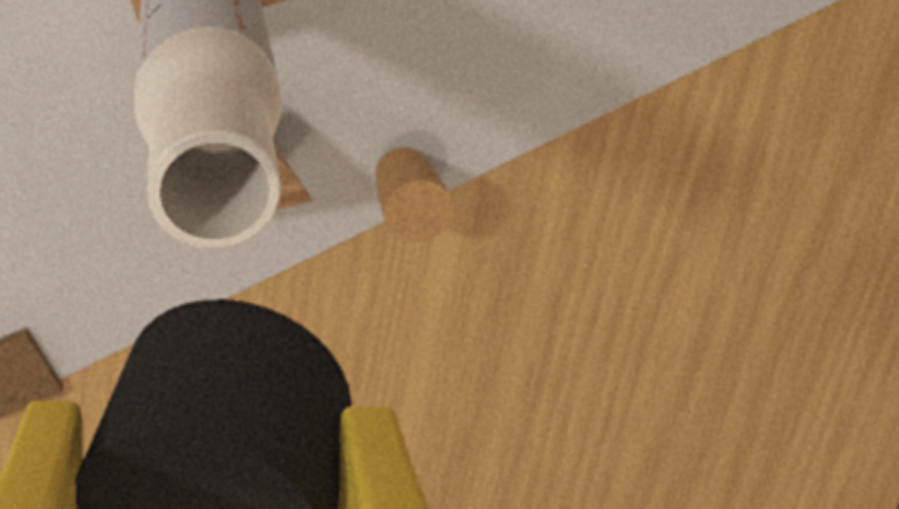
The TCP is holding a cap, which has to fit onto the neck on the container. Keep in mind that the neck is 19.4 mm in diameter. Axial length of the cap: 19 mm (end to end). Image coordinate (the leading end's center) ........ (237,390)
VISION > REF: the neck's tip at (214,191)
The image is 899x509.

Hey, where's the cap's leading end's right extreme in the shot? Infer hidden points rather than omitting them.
(352,402)

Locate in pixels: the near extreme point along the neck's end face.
(209,131)

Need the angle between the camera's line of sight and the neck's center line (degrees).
30°

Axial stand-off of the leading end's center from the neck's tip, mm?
44.1 mm

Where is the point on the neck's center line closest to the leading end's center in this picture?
(230,398)

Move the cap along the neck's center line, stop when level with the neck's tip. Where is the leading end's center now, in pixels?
(220,185)

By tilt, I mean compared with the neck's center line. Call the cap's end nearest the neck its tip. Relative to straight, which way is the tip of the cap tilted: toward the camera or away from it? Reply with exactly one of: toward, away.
toward

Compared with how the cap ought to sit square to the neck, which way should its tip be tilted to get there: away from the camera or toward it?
Away from the camera

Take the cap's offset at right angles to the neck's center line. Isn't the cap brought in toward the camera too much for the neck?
Yes

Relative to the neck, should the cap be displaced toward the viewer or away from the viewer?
Away from the viewer

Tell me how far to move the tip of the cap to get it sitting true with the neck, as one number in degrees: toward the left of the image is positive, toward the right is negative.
15°

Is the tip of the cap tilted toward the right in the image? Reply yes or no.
yes
